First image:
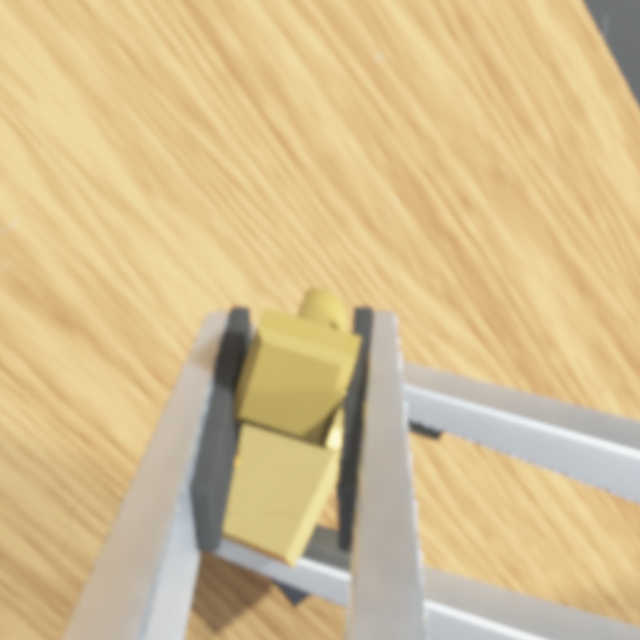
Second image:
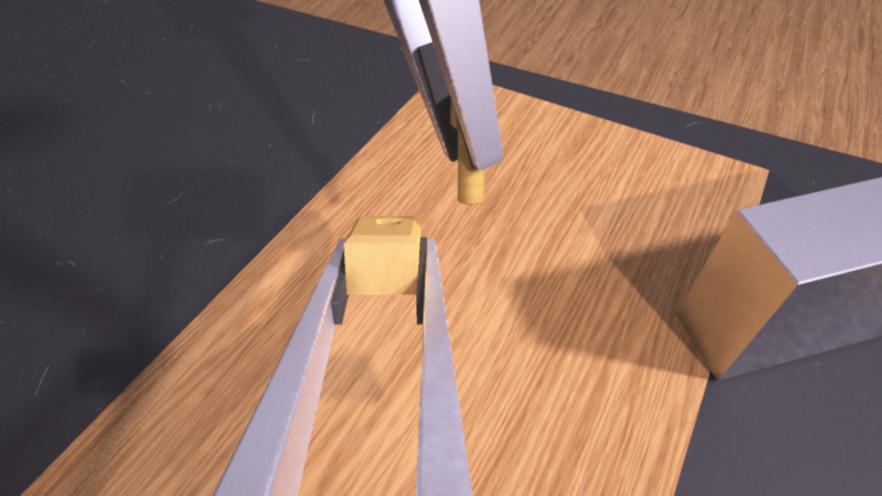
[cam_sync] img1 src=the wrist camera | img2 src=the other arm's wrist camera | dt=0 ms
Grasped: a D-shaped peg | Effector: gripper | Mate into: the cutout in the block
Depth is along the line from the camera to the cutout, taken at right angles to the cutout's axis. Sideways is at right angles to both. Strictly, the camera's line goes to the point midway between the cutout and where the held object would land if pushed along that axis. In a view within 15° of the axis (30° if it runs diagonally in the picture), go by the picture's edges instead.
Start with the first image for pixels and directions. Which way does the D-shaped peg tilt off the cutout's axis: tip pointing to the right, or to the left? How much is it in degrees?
0.0°

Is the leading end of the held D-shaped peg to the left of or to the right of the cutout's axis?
right

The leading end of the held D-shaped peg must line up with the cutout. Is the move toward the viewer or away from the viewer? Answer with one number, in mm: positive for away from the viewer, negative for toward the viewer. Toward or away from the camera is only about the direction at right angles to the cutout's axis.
22.3

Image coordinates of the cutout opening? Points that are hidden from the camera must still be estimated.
(207, 450)

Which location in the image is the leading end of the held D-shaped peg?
(316, 317)

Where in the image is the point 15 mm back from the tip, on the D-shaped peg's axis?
(304, 352)

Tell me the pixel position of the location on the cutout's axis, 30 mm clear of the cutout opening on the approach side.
(162, 547)

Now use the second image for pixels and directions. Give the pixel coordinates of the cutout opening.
(389, 220)

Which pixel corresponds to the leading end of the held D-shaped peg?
(470, 201)

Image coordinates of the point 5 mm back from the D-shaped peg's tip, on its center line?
(470, 183)

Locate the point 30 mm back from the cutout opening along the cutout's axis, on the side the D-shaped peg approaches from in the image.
(386, 112)

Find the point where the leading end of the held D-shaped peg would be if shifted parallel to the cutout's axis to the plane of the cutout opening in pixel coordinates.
(470, 225)

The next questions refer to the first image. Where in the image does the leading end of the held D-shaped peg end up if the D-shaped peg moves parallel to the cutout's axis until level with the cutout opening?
(321, 303)

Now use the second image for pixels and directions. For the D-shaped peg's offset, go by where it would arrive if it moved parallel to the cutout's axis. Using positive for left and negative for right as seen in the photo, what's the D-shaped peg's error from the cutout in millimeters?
-22.4 mm
